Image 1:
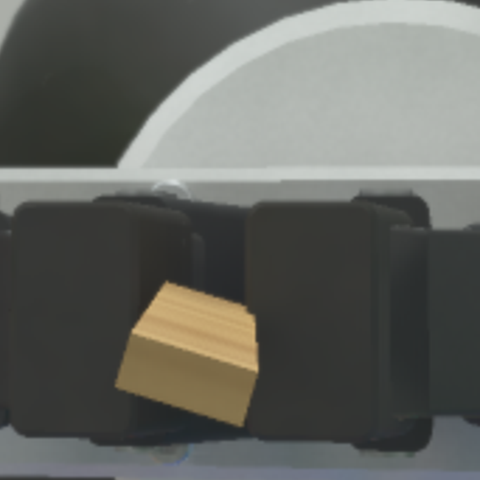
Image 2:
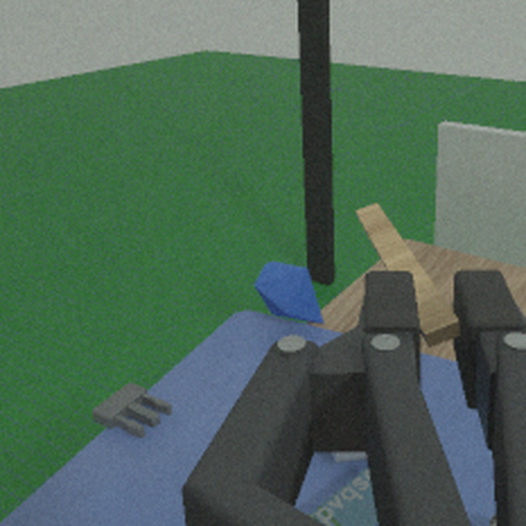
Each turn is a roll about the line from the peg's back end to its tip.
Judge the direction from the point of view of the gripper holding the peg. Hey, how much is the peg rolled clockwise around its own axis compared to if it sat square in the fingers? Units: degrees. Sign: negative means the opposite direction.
-17.1
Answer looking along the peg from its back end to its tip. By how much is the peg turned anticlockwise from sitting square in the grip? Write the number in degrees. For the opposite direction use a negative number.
17.1
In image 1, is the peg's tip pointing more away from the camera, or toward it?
toward
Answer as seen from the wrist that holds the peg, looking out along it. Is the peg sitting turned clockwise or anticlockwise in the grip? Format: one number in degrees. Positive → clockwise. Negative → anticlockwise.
-17.1
